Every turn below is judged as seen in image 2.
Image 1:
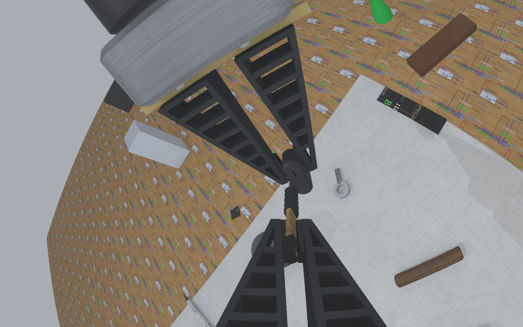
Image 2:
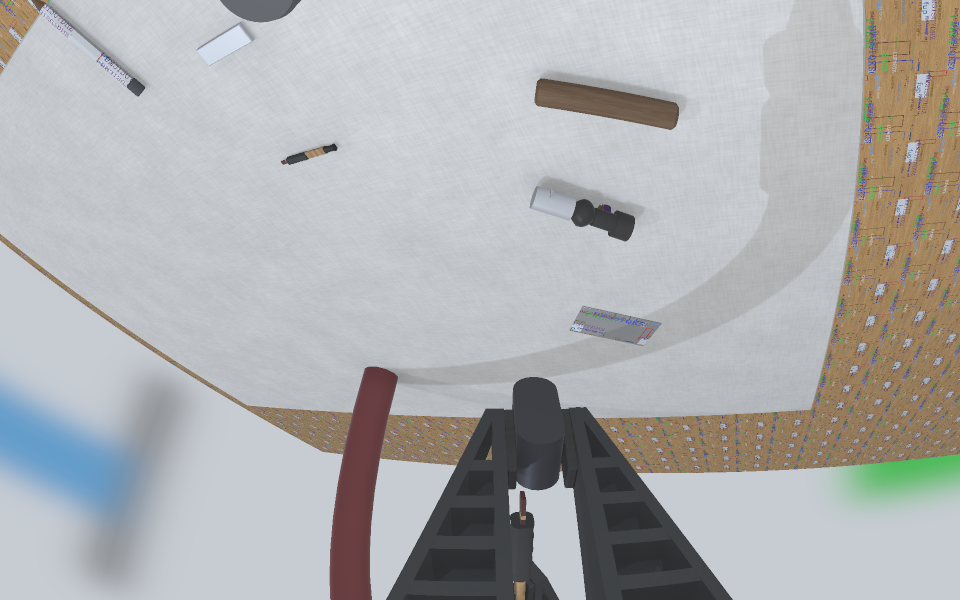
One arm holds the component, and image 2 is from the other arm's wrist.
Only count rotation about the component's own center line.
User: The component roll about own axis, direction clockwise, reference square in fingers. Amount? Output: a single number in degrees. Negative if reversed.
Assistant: 28
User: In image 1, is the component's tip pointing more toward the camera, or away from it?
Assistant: away
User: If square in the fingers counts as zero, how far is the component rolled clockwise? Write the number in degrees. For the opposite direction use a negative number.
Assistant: 28
